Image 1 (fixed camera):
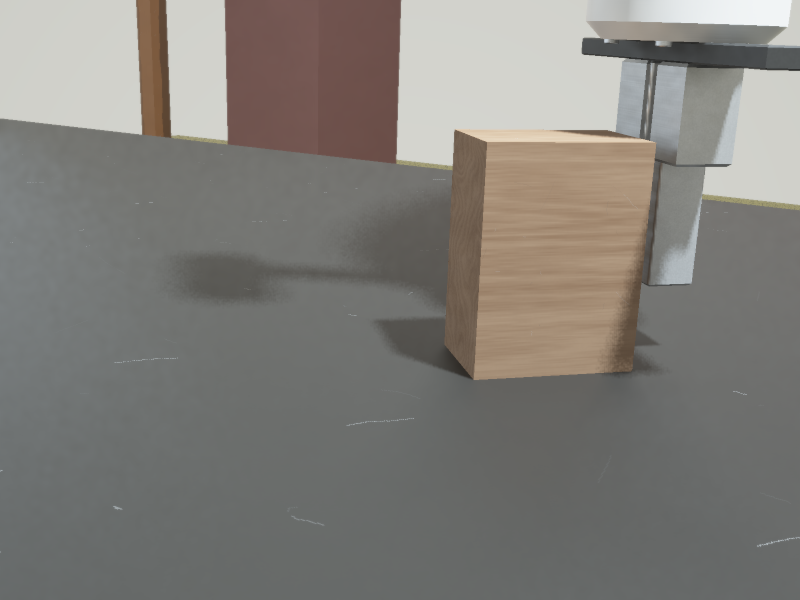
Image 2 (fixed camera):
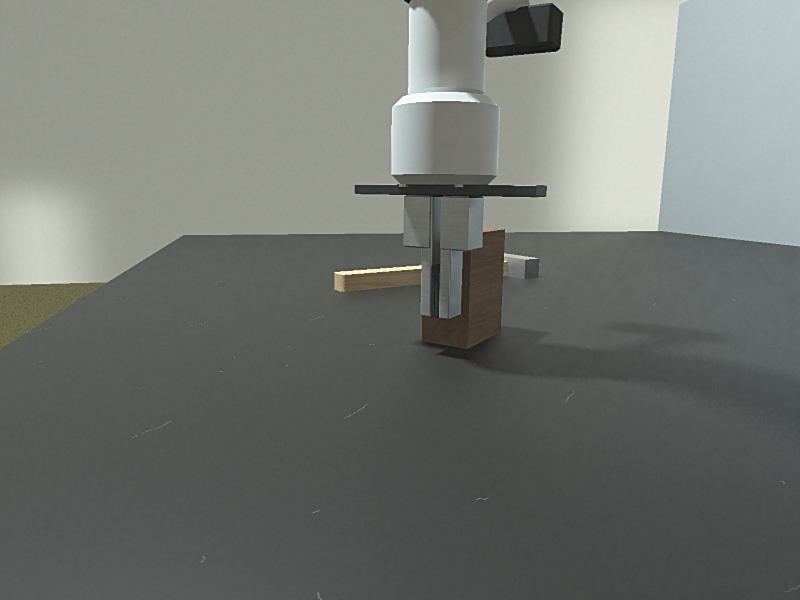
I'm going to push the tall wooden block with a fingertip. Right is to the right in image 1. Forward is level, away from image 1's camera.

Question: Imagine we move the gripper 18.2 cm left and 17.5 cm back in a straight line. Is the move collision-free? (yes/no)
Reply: no
